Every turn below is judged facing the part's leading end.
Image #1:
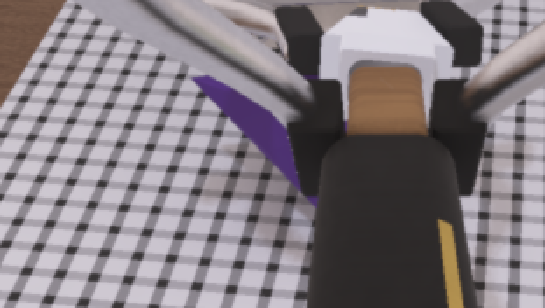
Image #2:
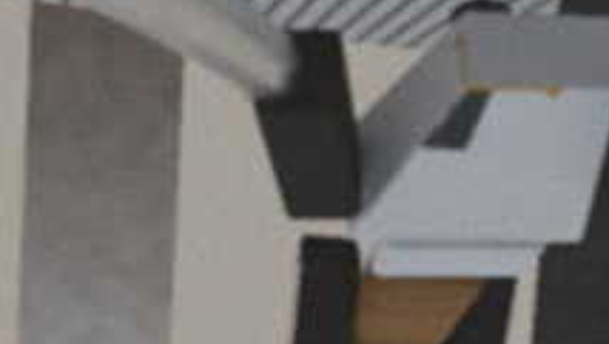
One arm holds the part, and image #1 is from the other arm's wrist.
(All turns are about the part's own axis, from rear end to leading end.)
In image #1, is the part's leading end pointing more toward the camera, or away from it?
toward

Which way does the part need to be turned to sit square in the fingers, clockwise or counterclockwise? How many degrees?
counterclockwise, 4°
